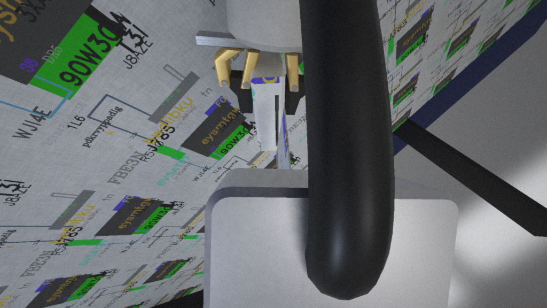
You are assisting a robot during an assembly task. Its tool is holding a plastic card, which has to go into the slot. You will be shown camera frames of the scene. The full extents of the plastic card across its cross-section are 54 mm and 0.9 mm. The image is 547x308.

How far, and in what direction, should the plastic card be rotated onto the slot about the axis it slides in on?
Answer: 5.3 degrees counterclockwise
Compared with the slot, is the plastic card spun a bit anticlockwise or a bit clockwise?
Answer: clockwise
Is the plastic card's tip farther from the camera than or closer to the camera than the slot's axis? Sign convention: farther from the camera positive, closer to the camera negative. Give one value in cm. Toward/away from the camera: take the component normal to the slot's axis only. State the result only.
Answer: -0.37
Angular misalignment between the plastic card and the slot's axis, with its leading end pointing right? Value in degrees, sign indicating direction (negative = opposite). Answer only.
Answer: 1.8
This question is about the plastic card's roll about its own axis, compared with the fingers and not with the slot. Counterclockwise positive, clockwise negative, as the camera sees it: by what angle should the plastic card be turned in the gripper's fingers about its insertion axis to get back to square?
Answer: 5.8°
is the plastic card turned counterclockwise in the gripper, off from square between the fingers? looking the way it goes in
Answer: no
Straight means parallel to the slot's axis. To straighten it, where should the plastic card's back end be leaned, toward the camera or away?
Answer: It should be leaned toward the camera.
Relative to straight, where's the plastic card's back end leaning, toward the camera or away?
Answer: It's leaning away from the camera.
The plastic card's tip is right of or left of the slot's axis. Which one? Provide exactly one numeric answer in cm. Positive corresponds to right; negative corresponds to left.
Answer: 0.13
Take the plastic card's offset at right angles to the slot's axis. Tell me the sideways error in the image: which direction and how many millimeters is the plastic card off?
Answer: Right, 1.3 mm
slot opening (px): [277, 124]
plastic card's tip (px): [279, 134]
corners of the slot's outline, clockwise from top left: [275, 95], [278, 94], [278, 146], [275, 146]
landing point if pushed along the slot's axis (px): [278, 120]
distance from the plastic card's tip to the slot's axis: 0.40 cm
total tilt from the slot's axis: 3.8 deg
